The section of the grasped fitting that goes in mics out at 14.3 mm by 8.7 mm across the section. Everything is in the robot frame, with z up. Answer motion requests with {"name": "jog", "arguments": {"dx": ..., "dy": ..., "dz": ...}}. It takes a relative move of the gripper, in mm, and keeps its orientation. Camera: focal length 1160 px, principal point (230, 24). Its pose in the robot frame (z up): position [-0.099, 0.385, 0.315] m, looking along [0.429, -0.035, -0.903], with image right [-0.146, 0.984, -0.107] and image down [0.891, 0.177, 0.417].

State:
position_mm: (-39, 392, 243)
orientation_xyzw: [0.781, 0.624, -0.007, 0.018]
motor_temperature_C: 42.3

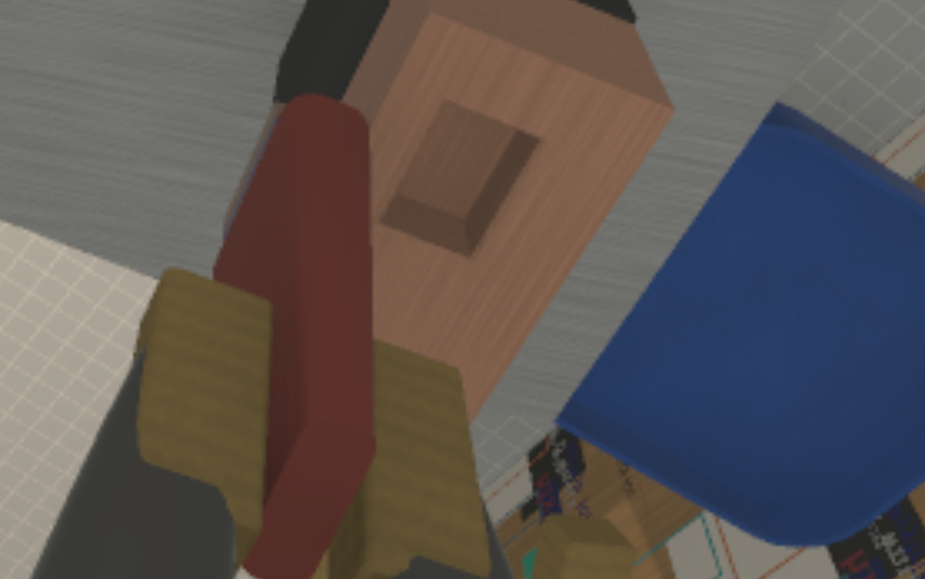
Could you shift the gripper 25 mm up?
{"name": "jog", "arguments": {"dx": 0, "dy": 0, "dz": 25}}

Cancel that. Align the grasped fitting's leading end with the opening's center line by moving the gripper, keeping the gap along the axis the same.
{"name": "jog", "arguments": {"dx": -1, "dy": 18, "dz": 0}}

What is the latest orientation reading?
[0.781, 0.624, -0.007, 0.018]
